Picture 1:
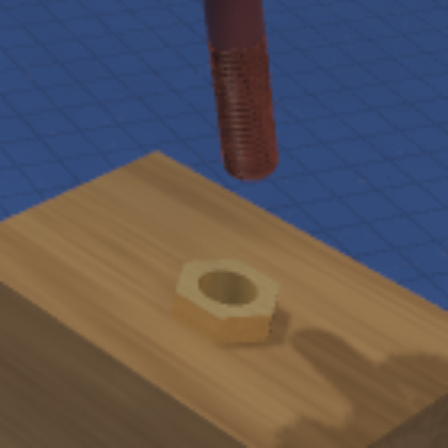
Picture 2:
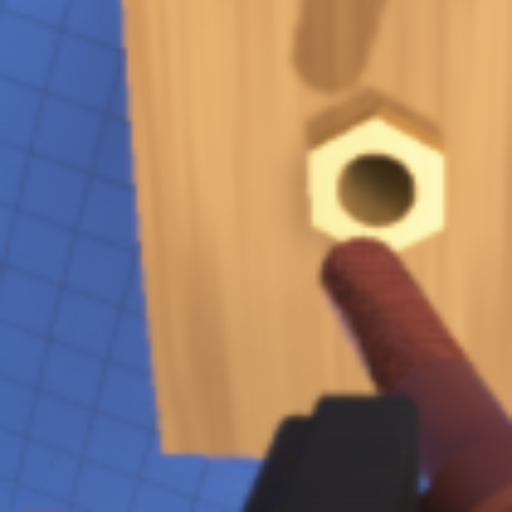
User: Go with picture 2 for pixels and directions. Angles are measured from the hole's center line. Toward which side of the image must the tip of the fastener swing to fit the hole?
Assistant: Right
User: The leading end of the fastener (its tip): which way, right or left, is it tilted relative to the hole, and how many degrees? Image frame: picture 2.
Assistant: Left, 20°
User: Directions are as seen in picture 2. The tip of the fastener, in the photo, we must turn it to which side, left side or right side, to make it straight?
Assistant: right
